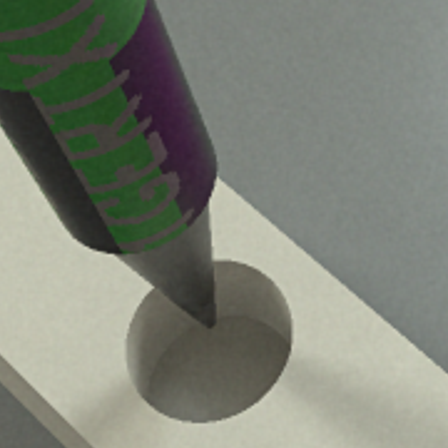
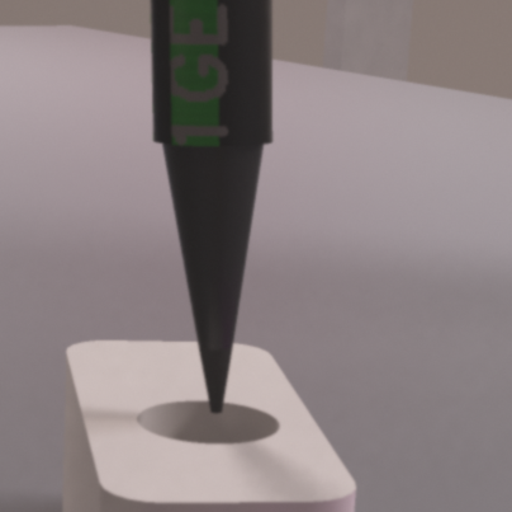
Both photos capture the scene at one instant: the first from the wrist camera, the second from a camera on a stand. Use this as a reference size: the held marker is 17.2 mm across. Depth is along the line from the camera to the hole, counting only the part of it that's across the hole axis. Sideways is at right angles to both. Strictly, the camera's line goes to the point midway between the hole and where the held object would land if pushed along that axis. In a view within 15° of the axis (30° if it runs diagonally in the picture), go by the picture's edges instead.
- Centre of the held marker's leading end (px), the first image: [210, 321]
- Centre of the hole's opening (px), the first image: [210, 338]
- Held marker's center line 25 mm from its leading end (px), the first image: [167, 238]
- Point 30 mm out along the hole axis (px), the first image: [182, 241]
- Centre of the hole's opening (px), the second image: [208, 421]
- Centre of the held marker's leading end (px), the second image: [216, 412]
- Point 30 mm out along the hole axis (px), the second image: [219, 222]
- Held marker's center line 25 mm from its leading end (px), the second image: [214, 245]
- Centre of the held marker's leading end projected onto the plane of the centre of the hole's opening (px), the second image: [216, 419]
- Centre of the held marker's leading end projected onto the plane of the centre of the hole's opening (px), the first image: [210, 325]

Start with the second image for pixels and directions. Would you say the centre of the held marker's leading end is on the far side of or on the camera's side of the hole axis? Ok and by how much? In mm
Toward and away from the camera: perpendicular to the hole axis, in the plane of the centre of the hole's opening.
1.4 mm to the far side

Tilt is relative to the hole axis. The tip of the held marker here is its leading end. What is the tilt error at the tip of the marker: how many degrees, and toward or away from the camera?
4° toward the camera

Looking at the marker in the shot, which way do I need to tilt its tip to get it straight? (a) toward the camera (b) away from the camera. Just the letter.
b

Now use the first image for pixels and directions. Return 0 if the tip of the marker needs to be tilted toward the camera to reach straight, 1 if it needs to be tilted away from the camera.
1

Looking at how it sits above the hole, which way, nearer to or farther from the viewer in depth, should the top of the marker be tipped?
Toward the viewer
